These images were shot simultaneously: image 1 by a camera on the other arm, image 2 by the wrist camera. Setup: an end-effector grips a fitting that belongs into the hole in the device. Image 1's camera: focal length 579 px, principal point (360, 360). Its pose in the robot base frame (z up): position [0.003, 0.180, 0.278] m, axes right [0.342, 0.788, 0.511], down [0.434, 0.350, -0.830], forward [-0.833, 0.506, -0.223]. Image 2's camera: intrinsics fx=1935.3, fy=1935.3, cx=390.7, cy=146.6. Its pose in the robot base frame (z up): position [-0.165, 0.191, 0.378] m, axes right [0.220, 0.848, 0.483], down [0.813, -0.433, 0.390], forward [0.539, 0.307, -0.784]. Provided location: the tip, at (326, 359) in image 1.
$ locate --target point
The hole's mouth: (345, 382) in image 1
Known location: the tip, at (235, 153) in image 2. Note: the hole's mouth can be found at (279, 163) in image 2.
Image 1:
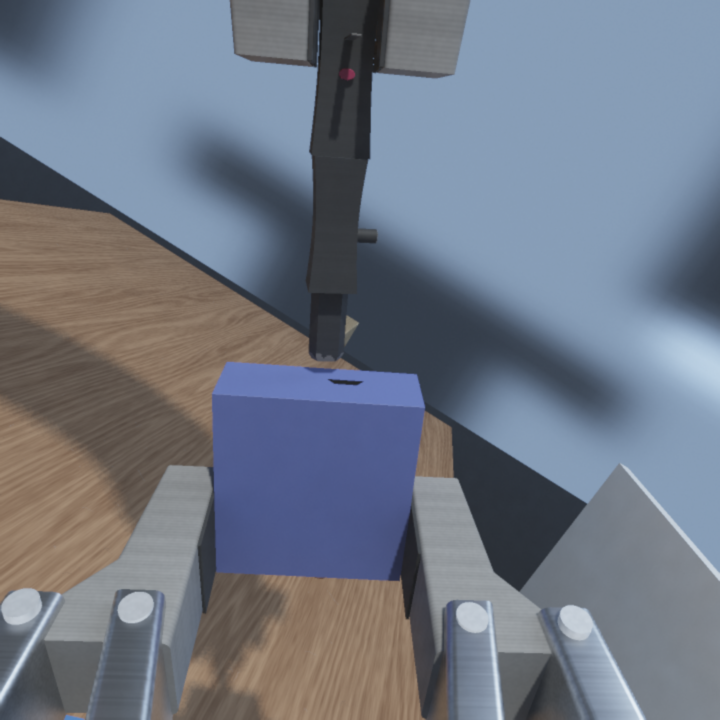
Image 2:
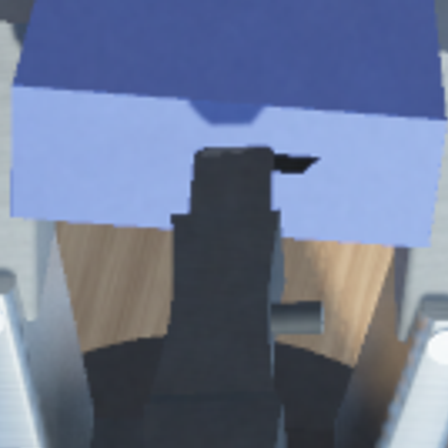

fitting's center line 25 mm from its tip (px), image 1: (335, 217)
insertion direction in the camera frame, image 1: [-0.08, 0.91, 0.41]
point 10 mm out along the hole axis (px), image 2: (277, 231)
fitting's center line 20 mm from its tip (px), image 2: (225, 302)
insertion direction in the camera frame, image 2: [-0.03, -0.52, 0.85]
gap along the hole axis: 3.0 mm
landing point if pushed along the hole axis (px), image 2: (236, 134)
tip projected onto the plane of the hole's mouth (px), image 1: (325, 375)
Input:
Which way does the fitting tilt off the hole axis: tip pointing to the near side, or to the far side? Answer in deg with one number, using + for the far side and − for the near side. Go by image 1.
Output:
0
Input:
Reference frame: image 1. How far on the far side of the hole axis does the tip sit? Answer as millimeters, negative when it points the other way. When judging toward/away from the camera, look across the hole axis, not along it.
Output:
2.4
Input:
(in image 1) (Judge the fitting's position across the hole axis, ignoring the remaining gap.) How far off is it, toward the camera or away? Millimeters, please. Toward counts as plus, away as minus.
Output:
-2.4 mm
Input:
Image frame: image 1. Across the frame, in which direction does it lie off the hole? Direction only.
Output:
left
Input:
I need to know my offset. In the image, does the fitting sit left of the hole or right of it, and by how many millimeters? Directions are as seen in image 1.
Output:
Left of it, 3.7 mm
